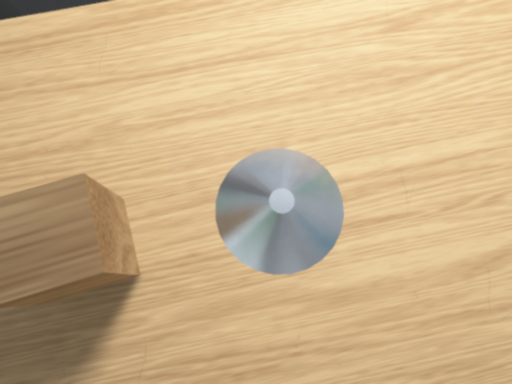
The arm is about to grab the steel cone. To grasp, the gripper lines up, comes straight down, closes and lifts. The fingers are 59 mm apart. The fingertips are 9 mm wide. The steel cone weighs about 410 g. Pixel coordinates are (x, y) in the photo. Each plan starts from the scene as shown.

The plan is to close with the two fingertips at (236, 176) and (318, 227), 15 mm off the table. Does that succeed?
No.

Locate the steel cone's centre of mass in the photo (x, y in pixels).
(280, 206)

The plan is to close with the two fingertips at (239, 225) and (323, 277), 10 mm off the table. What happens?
A finger hits the steel cone on the way in.
